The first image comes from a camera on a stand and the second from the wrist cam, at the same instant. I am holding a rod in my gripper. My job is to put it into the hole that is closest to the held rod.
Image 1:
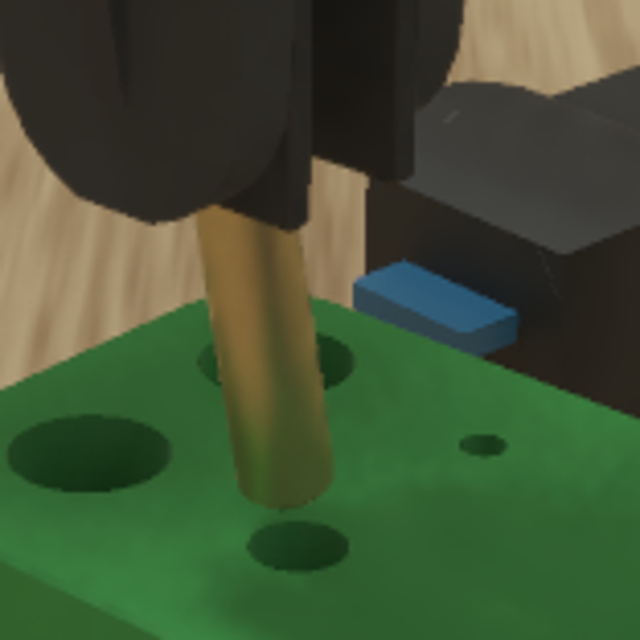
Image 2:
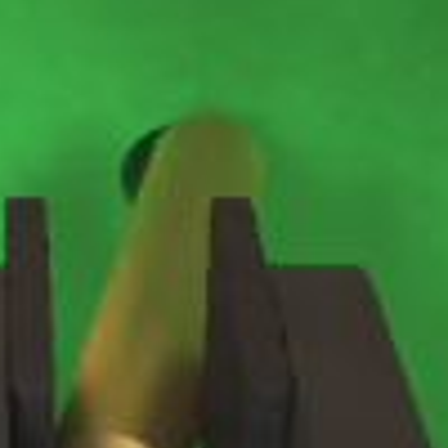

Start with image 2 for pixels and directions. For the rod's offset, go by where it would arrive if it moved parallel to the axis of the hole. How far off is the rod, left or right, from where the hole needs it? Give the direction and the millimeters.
2.1 mm right
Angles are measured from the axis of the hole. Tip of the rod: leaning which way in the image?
Right
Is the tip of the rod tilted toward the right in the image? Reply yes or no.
yes
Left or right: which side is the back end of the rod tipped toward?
Left
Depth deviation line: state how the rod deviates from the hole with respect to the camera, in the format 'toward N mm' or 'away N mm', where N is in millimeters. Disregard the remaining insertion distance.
toward 2.1 mm
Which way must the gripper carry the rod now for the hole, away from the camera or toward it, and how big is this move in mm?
Away from the camera, 2.1 mm.
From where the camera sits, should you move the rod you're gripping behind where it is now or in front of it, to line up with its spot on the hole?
Behind
